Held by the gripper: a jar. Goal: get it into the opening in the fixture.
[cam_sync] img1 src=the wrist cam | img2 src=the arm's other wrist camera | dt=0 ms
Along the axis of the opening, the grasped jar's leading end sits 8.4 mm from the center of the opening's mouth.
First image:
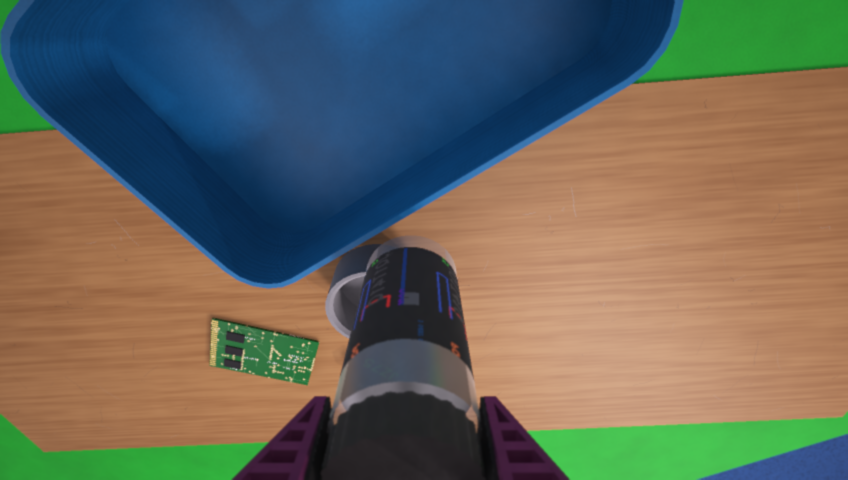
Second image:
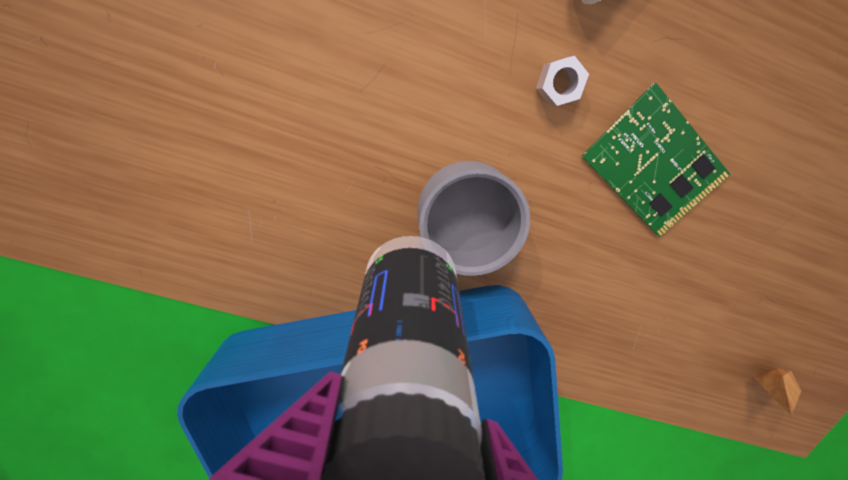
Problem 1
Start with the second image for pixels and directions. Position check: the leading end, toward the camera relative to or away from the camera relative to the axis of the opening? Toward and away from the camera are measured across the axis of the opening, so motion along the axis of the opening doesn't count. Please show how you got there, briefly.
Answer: The second image: leading end at (411, 274), opening at (475, 225)
The first image: leading end at (411, 273), opening at (375, 311)
Let g be the gap along the axis, d the offset away from the second image's camera, and s the offset to the right in the second image
s ≈ -36.2 mm
In the second image it looks 5.6 mm out along the axis: 0.36 g + 0.9 d + 0.25 s = 5.6
In the first image it looks -19.9 mm out along the axis: 0.69 g - 0.49 d + 0.54 s = -19.9
Solving: g = 8.6 mm, d = 12.8 mm
Final answer: away
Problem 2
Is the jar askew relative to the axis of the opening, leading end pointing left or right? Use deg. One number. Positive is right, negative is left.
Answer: 4
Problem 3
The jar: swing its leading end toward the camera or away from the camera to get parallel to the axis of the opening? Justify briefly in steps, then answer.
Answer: If it were straight, the jar would be seen about 25° from end-on
It's seen about 31° from end-on
Its tail end leans 31 - 25 = 6° away from the camera, so its leading end points toward the camera
Final answer: away
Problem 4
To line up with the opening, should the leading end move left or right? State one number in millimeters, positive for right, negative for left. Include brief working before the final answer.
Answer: Leading end at (411, 274), opening at (475, 225)
Gap along the axis ≈ 8.4 mm
Pushed straight in, it lands at (410, 267)
Its miss has a component of 72.8 px left
Scale that way ≈ 2.01 px/mm
Offset = 72.8 / 2.01 = 36.2 mm
Final answer: 36.2
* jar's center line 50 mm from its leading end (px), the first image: (408, 344)
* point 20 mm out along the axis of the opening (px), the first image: (371, 338)
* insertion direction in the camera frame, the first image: [0.00, -0.55, 0.84]
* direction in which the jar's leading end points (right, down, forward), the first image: [0.00, -0.45, 0.89]
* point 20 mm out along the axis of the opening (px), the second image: (483, 239)
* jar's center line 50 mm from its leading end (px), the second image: (408, 344)
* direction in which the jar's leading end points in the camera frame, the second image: [0.00, -0.45, 0.89]
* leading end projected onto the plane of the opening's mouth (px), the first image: (411, 263)
